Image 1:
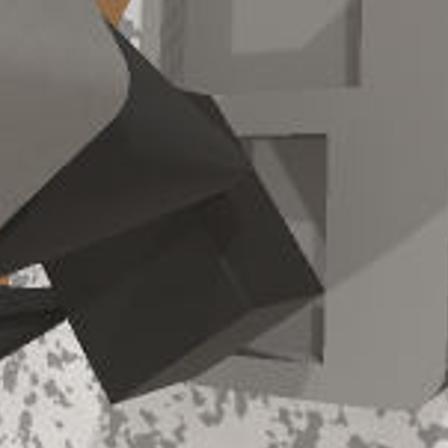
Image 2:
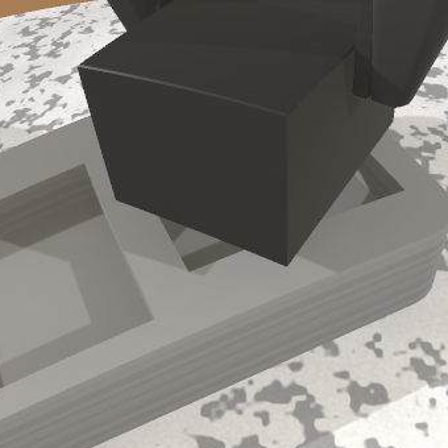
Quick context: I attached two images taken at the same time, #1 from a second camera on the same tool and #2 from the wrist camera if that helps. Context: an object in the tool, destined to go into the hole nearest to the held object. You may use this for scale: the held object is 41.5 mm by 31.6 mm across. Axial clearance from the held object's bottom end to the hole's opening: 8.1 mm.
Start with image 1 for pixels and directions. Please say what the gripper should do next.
Roll the object 34.1° clockwise, as seen from its rear end. Move the object 1.9 mm down in the image and 4.5 mm closer to the camera. Then push it straight in.
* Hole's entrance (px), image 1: (248, 246)
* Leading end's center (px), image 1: (204, 238)
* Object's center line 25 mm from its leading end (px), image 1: (118, 244)
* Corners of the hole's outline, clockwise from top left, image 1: (180, 138), (328, 133), (323, 365), (177, 348)
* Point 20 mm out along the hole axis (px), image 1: (189, 249)
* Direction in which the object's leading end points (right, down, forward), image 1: [0.41, -0.01, 0.91]
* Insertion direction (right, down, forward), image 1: [0.41, 0.01, 0.91]
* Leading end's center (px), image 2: (263, 155)
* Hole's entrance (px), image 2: (262, 172)
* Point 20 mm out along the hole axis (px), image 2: (255, 83)
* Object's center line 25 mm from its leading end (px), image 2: (257, 25)
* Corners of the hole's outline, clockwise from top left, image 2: (129, 164), (317, 101), (405, 190), (188, 272)
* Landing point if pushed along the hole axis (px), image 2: (265, 189)
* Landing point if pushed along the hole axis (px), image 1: (227, 237)
